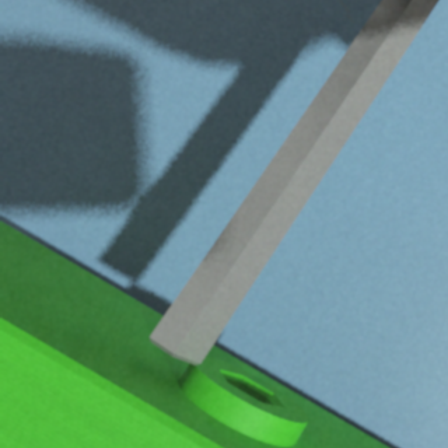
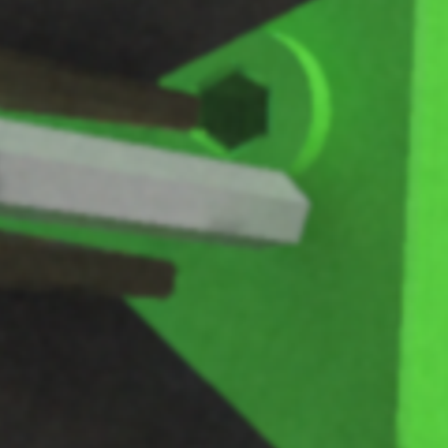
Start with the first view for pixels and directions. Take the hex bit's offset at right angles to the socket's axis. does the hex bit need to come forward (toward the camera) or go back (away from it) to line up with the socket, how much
back, 2.8 mm
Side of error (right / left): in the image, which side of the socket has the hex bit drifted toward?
Left
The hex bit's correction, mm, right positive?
9.0 mm
